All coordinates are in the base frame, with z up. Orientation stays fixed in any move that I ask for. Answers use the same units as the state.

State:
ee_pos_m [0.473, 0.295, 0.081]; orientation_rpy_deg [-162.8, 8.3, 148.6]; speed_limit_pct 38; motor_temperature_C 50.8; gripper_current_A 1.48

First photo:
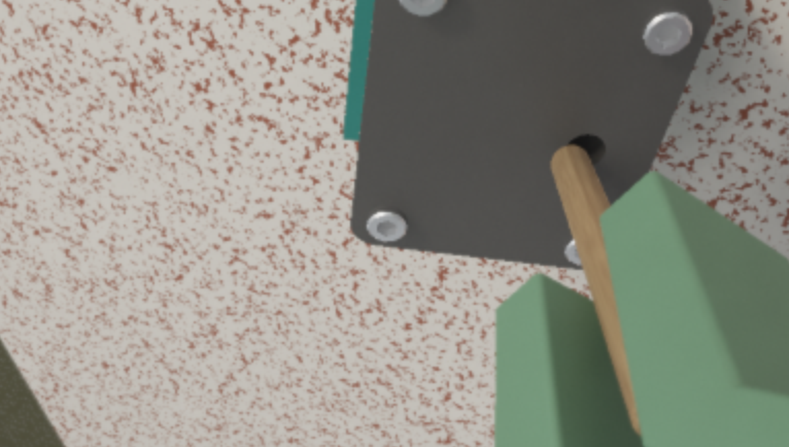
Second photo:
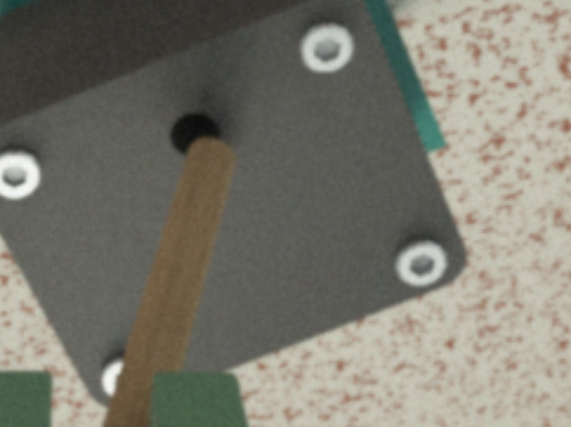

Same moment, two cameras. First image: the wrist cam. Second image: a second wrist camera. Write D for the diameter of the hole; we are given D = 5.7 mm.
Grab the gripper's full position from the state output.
[0.473, 0.295, 0.081]
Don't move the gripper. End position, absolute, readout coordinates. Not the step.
[0.473, 0.295, 0.081]
